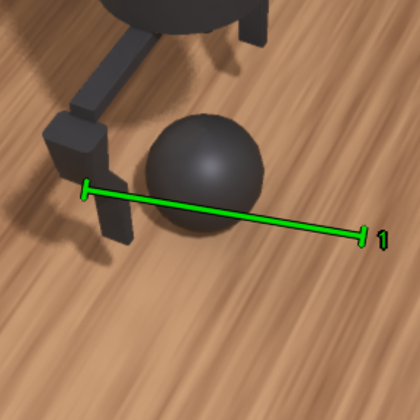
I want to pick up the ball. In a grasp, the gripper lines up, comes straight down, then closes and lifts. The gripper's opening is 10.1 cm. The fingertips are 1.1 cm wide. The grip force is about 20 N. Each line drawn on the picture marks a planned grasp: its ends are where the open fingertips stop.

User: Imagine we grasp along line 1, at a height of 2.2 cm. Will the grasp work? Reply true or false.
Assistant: false
